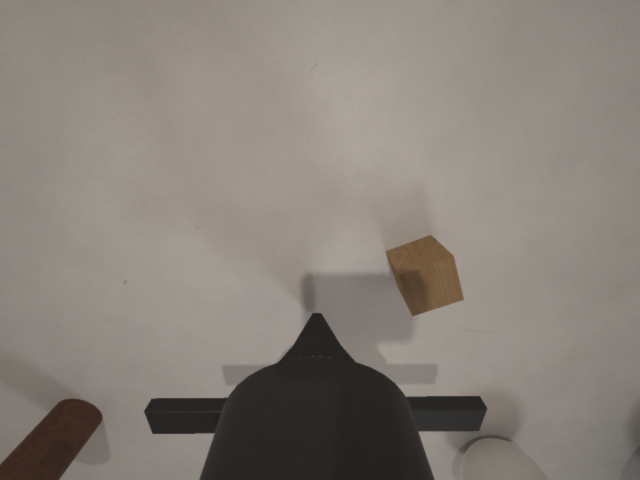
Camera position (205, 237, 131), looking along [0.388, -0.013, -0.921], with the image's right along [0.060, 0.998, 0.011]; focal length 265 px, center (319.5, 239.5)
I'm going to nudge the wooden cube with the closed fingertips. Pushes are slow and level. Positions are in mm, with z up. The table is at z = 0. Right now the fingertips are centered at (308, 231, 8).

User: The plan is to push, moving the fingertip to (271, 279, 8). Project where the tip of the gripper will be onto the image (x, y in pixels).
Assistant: (405, 259)

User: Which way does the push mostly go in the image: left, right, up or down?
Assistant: right

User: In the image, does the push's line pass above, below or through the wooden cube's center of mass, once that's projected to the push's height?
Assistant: Above it

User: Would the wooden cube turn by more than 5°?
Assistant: Yes

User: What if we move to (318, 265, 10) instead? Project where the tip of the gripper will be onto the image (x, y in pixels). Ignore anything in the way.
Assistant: (377, 334)
